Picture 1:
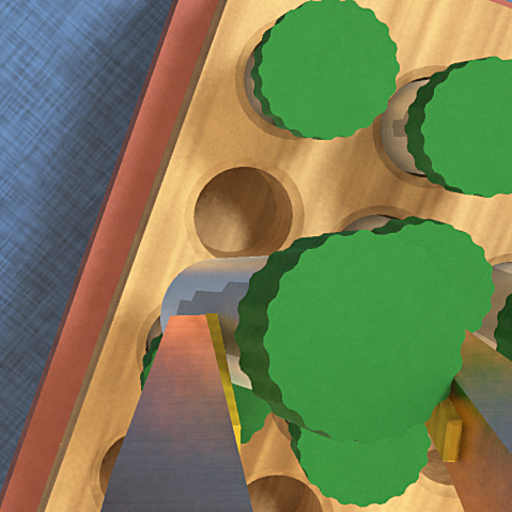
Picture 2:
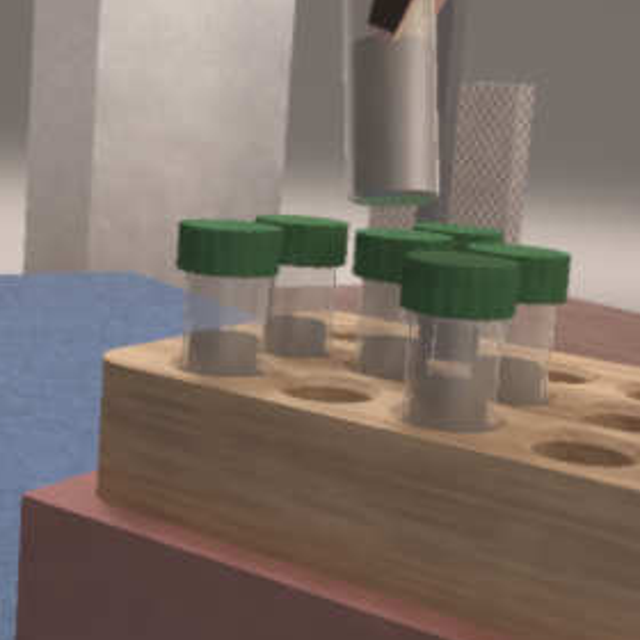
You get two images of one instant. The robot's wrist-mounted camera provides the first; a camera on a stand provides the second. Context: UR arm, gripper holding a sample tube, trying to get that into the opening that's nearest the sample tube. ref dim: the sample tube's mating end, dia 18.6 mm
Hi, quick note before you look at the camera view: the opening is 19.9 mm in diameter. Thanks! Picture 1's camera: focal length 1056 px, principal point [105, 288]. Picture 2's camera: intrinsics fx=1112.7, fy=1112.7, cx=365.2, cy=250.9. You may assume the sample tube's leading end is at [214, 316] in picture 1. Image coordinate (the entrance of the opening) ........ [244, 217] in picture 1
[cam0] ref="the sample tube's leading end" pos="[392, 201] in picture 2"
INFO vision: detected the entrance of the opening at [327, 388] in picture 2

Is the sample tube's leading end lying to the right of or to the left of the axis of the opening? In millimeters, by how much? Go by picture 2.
right, 10.3 mm
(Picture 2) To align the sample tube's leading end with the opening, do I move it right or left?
left
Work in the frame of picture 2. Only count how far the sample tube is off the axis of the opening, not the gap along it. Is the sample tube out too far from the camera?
No
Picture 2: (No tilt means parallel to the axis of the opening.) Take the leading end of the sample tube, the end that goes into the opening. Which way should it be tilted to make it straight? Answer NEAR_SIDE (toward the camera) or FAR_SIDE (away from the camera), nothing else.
FAR_SIDE
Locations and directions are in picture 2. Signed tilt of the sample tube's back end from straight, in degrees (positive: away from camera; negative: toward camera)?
+12.4°
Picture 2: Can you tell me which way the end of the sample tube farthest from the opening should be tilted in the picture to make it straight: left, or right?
Right
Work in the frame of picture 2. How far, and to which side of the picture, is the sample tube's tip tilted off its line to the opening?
5.5° to the right
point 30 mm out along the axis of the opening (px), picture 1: [265, 232]
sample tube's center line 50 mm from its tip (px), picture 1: [338, 333]
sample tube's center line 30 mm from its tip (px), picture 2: [389, 54]
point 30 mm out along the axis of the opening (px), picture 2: [338, 250]
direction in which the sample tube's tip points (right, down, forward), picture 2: [0.02, 1.00, -0.09]
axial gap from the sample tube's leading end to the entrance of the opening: 42.3 mm
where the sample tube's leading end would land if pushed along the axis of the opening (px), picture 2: [375, 406]
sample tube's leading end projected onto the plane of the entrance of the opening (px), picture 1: [195, 278]
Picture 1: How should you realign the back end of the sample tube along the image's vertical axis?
Tilt it down
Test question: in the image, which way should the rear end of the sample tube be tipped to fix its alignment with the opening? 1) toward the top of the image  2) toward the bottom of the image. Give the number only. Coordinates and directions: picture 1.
2
